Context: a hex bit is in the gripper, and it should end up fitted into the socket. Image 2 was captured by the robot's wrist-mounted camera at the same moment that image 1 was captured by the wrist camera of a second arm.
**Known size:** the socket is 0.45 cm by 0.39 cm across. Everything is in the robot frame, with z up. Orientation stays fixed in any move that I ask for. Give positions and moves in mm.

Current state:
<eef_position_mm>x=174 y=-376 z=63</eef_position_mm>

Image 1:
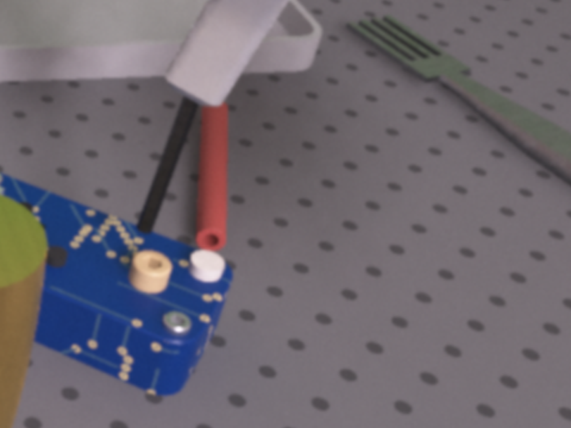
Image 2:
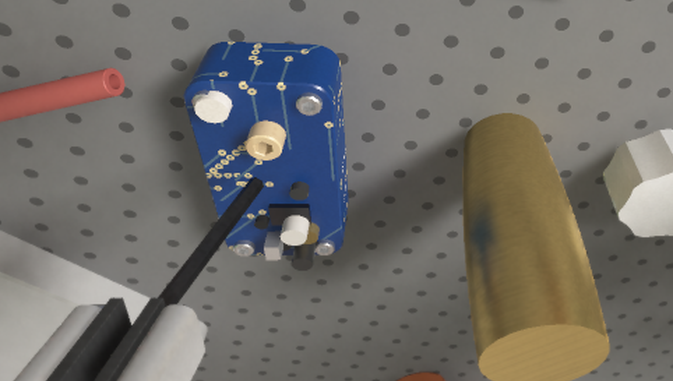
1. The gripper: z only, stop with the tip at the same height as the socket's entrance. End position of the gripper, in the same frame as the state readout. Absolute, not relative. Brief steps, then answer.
Now at x=174 y=-376 z=63
Move by x=0 y=0 z=-7
x: 174 + 0 = 174
y: -376 + 0 = -376
z: 63 - 7 = 56
So: x=174 y=-376 z=56
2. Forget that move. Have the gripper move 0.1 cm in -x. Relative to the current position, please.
x=-1 y=0 z=0
